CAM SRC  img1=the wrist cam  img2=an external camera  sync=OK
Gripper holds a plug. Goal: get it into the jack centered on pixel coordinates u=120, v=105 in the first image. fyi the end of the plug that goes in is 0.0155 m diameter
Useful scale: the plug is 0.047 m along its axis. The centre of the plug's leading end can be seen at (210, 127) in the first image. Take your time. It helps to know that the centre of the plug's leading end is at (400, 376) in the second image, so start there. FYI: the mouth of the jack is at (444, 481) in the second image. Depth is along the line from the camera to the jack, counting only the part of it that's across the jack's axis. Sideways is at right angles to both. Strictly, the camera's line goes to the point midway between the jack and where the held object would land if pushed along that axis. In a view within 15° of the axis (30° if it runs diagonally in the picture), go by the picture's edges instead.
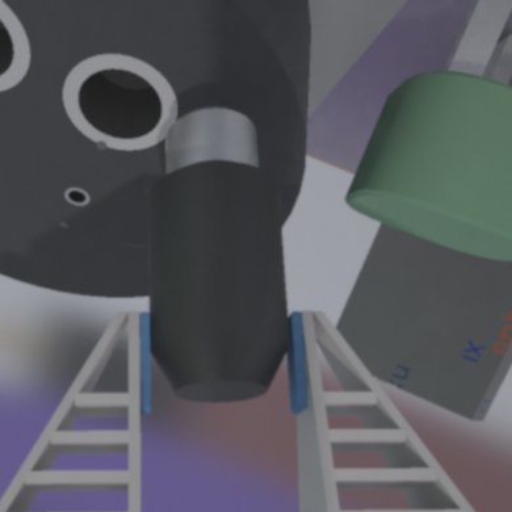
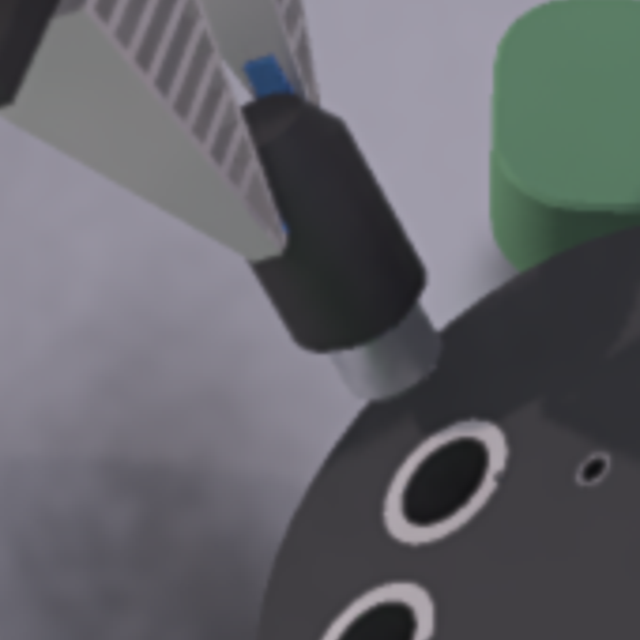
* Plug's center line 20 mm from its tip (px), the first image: (214, 231)
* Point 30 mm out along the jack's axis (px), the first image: (91, 235)
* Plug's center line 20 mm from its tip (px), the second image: (340, 271)
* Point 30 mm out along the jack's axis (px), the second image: (317, 356)
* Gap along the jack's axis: 7 mm
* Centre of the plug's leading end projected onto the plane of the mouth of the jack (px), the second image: (430, 405)
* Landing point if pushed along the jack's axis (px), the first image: (214, 97)
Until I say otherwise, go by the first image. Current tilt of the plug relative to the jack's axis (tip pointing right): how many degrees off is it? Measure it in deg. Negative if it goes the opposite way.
-9.6
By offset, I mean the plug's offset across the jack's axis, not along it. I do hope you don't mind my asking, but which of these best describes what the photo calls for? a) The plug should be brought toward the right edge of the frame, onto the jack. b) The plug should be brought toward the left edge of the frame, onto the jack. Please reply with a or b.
b
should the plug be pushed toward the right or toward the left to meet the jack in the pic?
toward the left
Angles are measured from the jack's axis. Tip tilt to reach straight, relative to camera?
9.4° away from the camera.
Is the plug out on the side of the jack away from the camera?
No
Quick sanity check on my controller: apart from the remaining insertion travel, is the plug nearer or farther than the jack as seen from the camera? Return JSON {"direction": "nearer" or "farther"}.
{"direction": "nearer"}
